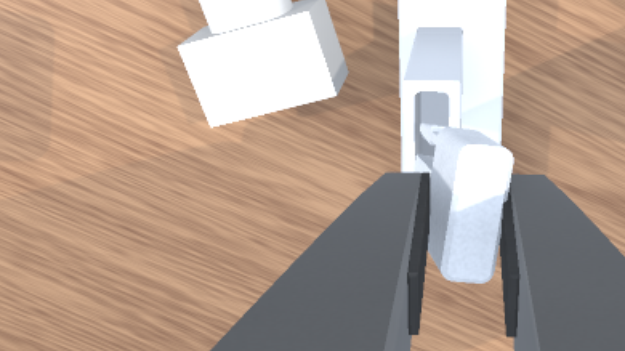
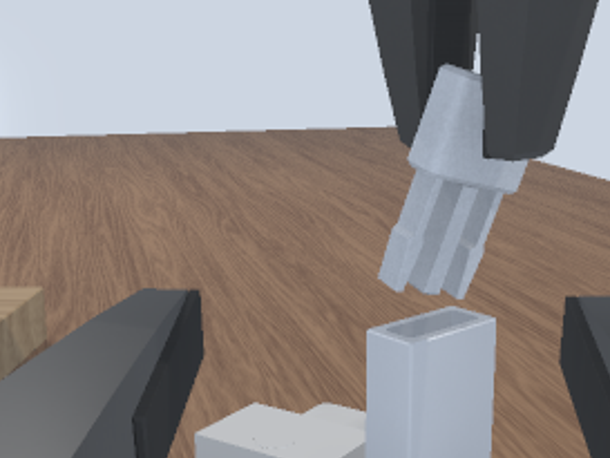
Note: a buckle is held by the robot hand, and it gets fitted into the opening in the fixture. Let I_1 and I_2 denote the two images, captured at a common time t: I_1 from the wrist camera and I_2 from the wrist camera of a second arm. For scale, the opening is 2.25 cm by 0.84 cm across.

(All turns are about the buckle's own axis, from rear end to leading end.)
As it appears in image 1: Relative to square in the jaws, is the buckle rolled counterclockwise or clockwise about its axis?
clockwise
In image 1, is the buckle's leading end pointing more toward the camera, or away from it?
away
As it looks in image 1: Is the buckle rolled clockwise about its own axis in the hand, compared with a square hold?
yes
